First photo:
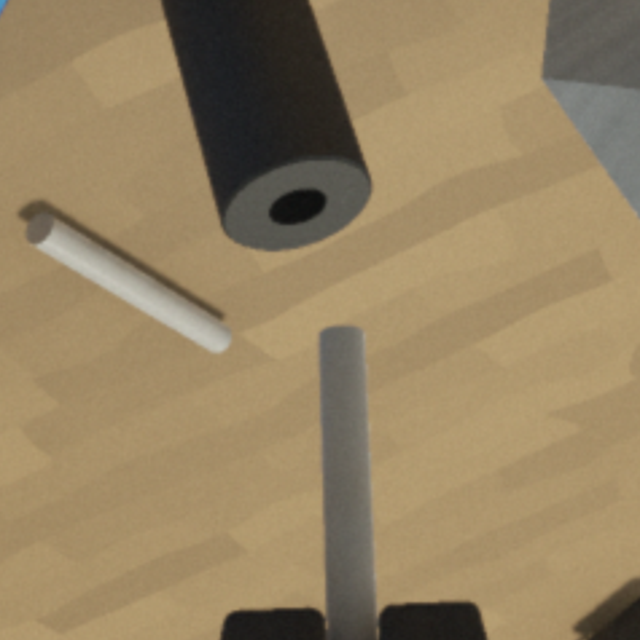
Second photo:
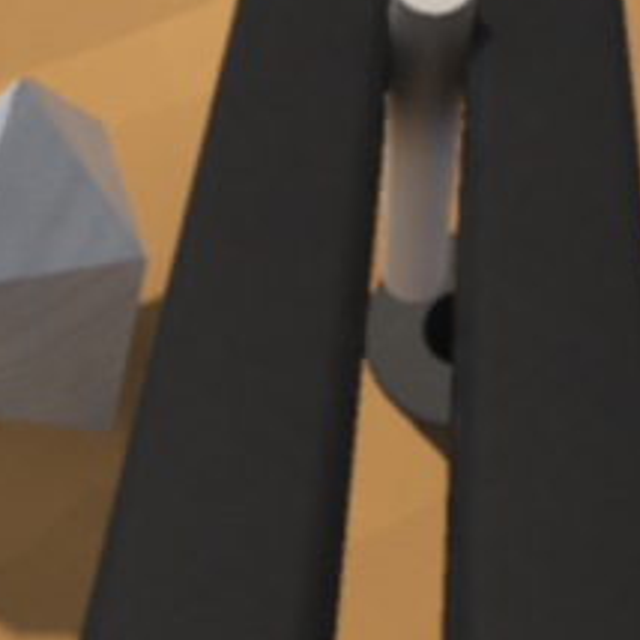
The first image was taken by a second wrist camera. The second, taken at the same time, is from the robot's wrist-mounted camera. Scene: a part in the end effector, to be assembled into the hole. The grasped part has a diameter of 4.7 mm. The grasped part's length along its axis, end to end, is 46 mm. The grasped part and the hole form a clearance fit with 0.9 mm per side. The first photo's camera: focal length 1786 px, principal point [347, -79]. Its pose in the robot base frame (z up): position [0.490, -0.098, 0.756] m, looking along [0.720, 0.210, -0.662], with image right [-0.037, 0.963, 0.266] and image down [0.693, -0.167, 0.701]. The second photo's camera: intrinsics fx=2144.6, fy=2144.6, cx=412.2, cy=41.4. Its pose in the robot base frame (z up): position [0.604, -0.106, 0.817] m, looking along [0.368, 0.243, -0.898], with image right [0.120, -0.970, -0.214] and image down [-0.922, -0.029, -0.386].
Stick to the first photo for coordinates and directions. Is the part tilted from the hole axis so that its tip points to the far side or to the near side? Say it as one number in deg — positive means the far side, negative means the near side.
-3.1
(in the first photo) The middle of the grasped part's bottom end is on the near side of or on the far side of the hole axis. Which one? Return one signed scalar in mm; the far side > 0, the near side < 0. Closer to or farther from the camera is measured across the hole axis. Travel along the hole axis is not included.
-0.2
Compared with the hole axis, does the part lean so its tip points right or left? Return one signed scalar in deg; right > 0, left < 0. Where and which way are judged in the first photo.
13.9
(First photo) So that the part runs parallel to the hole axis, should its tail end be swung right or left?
Right
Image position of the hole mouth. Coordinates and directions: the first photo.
[297, 206]
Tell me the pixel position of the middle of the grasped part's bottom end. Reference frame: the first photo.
[341, 335]
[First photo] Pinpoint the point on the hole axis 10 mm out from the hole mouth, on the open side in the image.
[322, 285]
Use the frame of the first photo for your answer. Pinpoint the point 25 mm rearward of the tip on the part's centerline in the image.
[350, 587]
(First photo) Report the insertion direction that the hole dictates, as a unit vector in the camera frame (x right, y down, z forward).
[-0.27, -0.70, 0.66]
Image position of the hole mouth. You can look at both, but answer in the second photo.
[460, 327]
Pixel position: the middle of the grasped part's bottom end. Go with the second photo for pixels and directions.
[413, 272]
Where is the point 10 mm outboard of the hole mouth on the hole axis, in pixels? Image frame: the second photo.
[435, 293]
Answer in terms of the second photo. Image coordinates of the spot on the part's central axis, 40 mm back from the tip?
[430, 26]
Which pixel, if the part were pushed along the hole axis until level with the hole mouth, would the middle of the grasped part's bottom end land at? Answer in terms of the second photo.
[456, 330]
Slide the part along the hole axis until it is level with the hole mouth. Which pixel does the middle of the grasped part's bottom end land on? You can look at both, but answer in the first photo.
[301, 204]
